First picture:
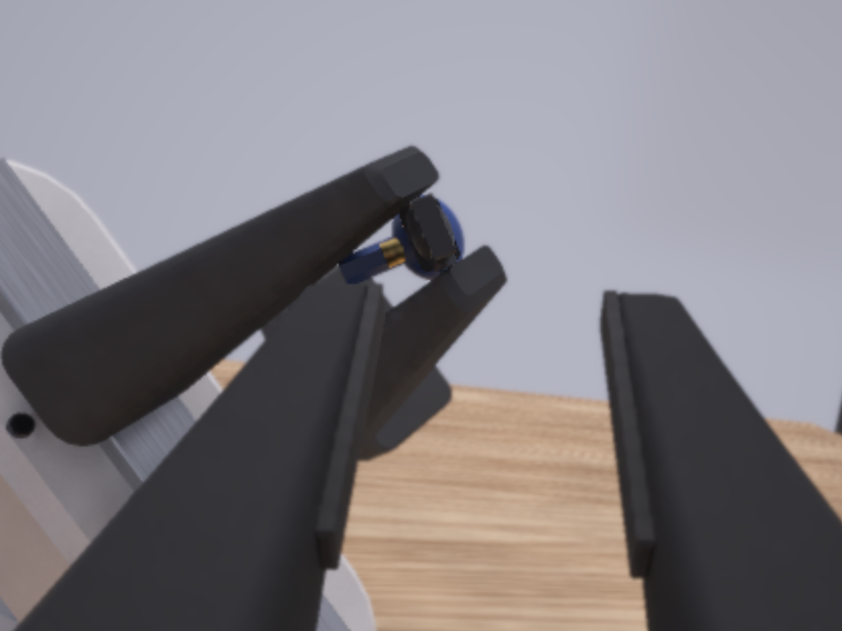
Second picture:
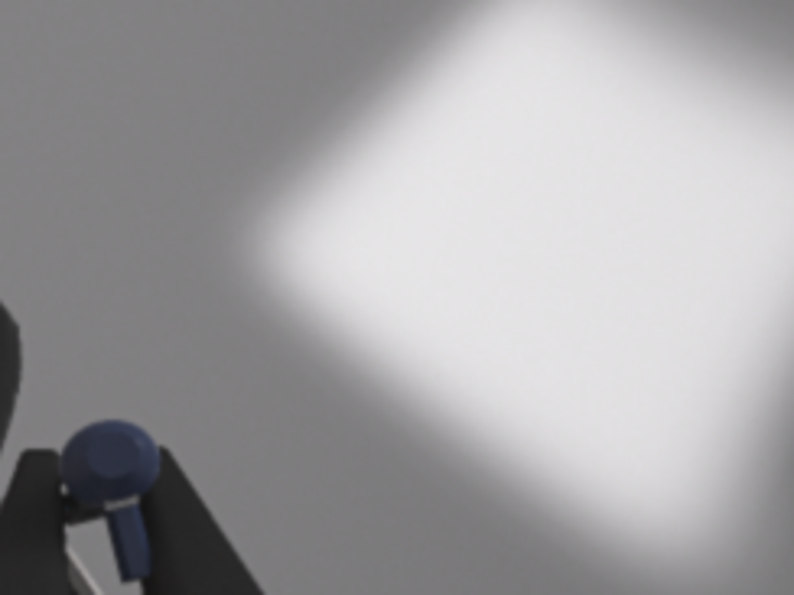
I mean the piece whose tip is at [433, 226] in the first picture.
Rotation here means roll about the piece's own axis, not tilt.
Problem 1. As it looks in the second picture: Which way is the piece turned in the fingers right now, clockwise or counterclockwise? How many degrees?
counterclockwise, 12°
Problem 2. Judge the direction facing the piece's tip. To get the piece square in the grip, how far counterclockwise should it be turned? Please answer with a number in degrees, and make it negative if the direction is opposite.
12
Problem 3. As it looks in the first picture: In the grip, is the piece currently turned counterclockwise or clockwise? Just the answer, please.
clockwise
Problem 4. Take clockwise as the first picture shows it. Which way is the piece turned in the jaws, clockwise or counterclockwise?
clockwise
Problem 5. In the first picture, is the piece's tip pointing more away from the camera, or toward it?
toward
